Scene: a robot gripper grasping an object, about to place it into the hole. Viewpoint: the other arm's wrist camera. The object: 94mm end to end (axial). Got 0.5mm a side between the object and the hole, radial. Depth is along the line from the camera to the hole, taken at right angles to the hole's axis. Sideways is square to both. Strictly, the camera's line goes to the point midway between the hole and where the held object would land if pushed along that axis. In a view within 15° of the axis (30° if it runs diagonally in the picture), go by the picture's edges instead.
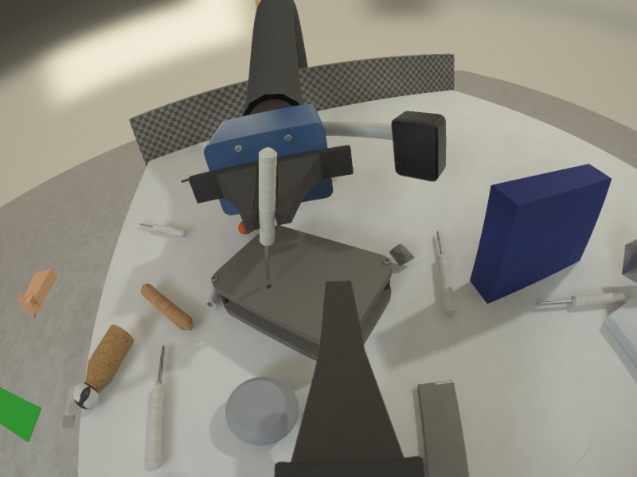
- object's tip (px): (267, 280)
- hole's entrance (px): (269, 286)
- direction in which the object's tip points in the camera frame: [-0.11, 0.72, 0.69]
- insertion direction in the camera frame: [0.14, 0.78, 0.61]
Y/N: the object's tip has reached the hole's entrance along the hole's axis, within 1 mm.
no
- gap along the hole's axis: 4.1 mm
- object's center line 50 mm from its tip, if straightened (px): (246, 217)
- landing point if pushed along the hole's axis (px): (269, 284)
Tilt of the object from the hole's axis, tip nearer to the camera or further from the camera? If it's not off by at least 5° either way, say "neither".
further
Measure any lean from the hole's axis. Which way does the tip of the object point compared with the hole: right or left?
Left
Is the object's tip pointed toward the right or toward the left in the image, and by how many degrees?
Toward the left, 11°
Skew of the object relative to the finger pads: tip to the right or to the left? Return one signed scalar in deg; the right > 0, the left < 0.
-13
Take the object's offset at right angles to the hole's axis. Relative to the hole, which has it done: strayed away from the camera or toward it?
away
